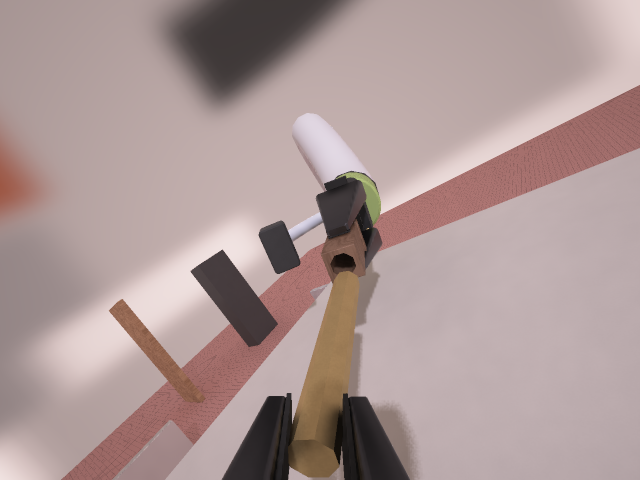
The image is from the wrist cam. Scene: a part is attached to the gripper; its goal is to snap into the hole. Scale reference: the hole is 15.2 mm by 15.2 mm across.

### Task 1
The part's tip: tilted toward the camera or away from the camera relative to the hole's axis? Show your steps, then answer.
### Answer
Tip at [346, 282]
50 mm back along its center line: [335, 339]
If it were straight, that would be at [341, 337]
The difference has a component of 3.1 px away from the camera
At about 2.12 px/mm, that's 3.1 / 2.12 = 1.5 mm
Its back end leans asin(1.5 / 50) = 2° that way, so its tip points toward the camera
Answer: Toward

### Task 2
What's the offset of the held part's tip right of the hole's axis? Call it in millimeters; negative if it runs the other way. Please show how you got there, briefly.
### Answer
Tip at [346, 282], hole at [343, 265]
Gap along the axis ≈ 23.1 mm
Pushed straight in, it lands at [348, 266]
Its miss has a component of 5.3 px right
Scale that way ≈ 1.59 px/mm
Offset = 5.3 / 1.59 = 3.3 mm
Answer: +3.3

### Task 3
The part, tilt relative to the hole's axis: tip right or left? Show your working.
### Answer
Tip at [346, 282]
50 mm back along its center line: [335, 339]
If it were straight, that would be at [341, 337]
The difference has a component of 6.3 px left
At about 2.53 px/mm, that's 6.3 / 2.53 = 2.5 mm
Its back end leans asin(2.5 / 50) = 3° that way, so its tip points right
Answer: Right
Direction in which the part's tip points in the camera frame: [0.17, -0.34, 0.93]
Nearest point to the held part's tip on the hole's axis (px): [341, 280]
